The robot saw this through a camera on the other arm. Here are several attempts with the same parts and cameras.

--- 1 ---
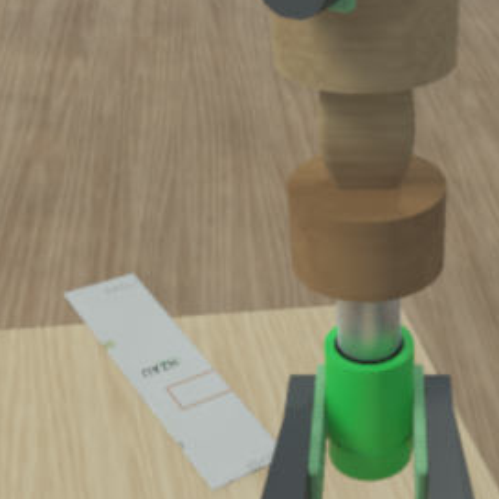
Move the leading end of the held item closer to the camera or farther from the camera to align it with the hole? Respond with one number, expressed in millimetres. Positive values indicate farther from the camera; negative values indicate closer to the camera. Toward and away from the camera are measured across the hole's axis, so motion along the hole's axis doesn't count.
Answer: 0.0
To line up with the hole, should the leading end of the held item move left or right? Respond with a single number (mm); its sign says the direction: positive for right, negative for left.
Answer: 0.0
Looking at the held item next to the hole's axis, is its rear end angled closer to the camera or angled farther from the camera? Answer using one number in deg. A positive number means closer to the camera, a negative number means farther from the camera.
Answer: 0
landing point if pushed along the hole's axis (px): (369, 343)

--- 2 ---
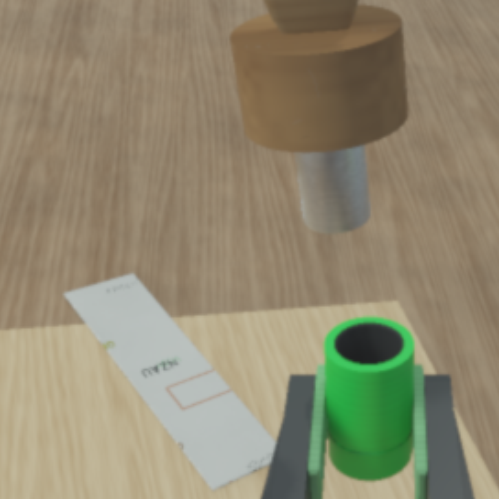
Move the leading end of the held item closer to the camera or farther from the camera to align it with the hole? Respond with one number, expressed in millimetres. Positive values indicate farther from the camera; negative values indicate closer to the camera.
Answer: -0.7
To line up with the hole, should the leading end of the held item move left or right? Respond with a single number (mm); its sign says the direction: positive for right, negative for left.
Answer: 4.5
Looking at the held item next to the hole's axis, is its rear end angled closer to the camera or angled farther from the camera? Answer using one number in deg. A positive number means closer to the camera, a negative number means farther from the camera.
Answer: -2
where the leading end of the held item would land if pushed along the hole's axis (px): (341, 340)

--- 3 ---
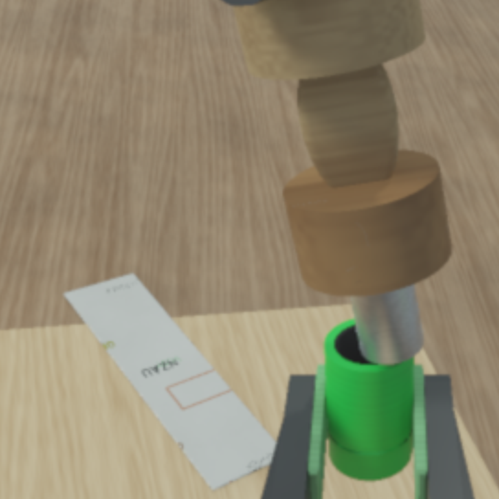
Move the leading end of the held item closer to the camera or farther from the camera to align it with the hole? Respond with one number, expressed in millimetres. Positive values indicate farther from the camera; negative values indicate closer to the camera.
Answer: 2.6
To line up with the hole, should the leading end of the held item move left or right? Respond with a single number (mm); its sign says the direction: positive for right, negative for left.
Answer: -3.8
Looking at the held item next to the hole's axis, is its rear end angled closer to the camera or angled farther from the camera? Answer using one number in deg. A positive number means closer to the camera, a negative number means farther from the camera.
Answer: -6
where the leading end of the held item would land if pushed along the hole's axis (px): (393, 353)

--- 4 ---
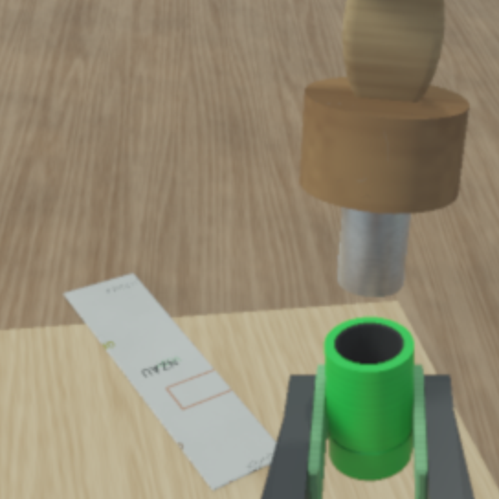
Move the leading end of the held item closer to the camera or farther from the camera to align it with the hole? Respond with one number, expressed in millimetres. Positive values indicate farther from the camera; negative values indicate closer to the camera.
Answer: 2.6
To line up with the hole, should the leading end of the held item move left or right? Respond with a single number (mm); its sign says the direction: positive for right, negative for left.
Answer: -0.3
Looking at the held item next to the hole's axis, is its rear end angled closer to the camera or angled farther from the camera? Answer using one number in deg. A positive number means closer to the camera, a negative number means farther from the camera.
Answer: -9
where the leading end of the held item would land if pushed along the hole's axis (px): (371, 352)

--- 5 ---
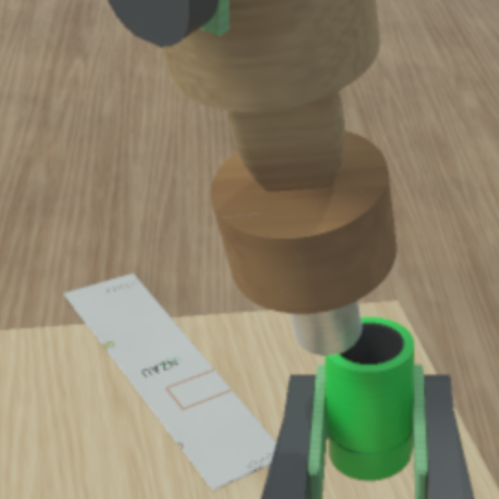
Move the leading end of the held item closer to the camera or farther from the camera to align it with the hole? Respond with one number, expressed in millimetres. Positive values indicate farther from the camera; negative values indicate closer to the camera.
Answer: 7.5
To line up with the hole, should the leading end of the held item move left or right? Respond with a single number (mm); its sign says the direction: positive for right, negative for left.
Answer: 6.2
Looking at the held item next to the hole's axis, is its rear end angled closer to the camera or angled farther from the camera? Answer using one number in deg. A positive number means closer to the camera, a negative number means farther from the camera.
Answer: 10
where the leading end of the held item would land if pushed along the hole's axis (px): (330, 374)
